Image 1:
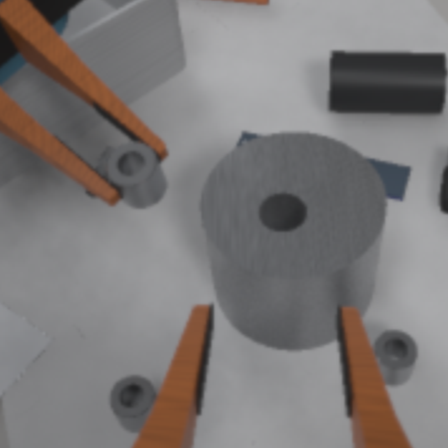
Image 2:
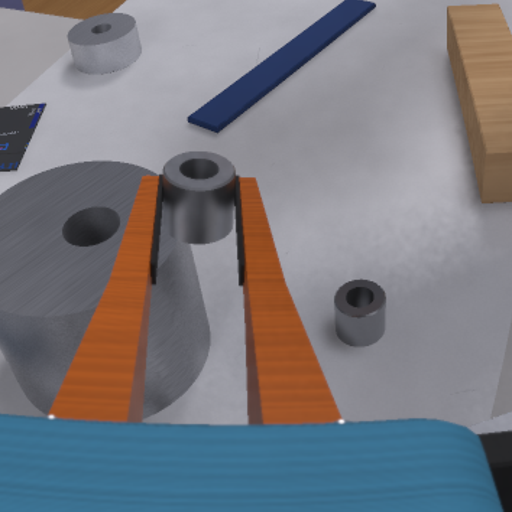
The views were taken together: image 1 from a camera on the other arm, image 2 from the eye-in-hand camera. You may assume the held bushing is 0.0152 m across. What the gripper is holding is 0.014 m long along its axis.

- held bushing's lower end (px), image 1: x=142, y=186
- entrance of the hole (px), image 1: x=282, y=212
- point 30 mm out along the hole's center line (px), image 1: x=281, y=152
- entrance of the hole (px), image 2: x=91, y=226
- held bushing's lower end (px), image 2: x=198, y=223
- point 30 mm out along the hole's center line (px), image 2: x=62, y=136
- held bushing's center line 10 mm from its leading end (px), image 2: x=199, y=185
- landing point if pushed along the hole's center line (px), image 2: x=212, y=288
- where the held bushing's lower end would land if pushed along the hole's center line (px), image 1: x=153, y=226
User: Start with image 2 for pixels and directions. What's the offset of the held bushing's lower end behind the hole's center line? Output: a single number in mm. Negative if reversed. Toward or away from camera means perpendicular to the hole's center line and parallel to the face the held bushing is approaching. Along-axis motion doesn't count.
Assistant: -34.9
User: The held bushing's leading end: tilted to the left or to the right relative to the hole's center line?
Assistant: left
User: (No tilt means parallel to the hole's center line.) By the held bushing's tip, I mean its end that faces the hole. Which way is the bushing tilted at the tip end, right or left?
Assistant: Left
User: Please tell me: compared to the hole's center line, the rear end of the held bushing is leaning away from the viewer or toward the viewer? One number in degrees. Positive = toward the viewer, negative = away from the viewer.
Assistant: -2
